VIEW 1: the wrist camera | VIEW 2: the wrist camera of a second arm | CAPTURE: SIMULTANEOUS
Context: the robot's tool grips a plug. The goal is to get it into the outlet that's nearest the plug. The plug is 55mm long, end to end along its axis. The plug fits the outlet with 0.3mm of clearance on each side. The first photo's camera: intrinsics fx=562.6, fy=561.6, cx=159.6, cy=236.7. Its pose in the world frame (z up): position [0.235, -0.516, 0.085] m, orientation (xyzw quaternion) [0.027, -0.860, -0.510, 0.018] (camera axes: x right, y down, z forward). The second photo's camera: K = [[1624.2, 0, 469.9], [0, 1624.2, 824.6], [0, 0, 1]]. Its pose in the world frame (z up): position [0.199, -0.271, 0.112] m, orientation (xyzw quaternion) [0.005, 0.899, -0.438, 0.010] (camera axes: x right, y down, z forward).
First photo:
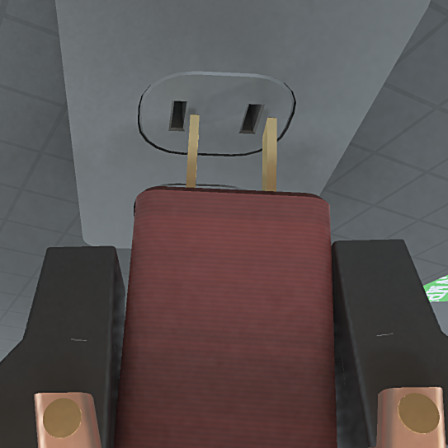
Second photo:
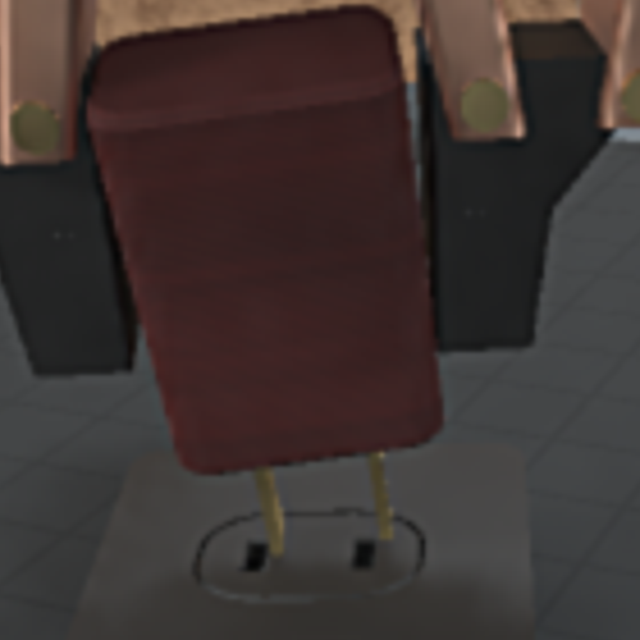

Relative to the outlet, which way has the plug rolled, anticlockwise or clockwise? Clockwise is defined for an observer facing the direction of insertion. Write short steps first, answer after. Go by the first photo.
Across its leading end, its midline runs from (190, 122) to (273, 126)
Matched to the outlet, that would run from (190, 120) to (273, 128)
So it's rolled about 6° anticlockwise
So: Anticlockwise
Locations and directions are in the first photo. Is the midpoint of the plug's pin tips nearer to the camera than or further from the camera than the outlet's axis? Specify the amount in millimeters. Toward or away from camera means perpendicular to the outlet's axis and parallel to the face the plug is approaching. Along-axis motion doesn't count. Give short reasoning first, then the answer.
The first photo: leading end at (231, 124), outlet at (215, 118)
The second photo: leading end at (331, 533), outlet at (310, 553)
Let g be the gap along the axis, d the offset away from the first photo's camera, and s the offset to the right in the first photo
s ≈ 2.8 mm
In the first photo it looks 1.3 mm out along the axis: 0.76 g + 0.65 d - 0.01 s = 1.3
In the second photo it looks 2.2 mm out along the axis: 0.88 g - 0.47 d + 0.04 s = 2.2
Solving: g = 2.1 mm, d = -0.5 mm
So: Nearer, 0.5 mm
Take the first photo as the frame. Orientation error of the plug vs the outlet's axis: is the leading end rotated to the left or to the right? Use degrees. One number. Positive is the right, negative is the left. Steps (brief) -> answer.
Leading end at (231, 124)
50 mm back along its center line: (221, 433)
If it were straight, that would be at (257, 429)
The difference has a component of 36.8 px to the left
At about 7.48 px/mm, that's 36.8 / 7.48 = 4.9 mm
Its back end leans asin(4.9 / 50) = 6° that way, so its leading end points to the right
So: 6
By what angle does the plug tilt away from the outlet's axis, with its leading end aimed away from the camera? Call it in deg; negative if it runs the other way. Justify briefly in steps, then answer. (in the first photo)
If it were straight, the plug would be seen about 50° from end-on
It's seen about 59° from end-on
Its back end leans 59 - 50 = 9° further from the camera, so its leading end points nearer to the camera
So: -9
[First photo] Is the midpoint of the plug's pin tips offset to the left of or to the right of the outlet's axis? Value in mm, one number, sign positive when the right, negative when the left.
2.8
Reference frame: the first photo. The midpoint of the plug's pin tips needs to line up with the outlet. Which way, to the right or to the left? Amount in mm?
Left, 2.8 mm
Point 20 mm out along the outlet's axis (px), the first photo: (221, 217)
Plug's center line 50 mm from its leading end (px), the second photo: (252, 108)
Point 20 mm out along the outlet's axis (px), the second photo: (295, 391)
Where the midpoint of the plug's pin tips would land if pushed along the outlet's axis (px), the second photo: (333, 549)
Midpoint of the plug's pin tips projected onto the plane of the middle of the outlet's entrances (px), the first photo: (231, 114)
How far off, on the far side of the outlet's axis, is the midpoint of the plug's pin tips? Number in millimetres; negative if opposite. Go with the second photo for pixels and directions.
0.7
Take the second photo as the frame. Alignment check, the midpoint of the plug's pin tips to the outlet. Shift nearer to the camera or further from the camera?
Nearer
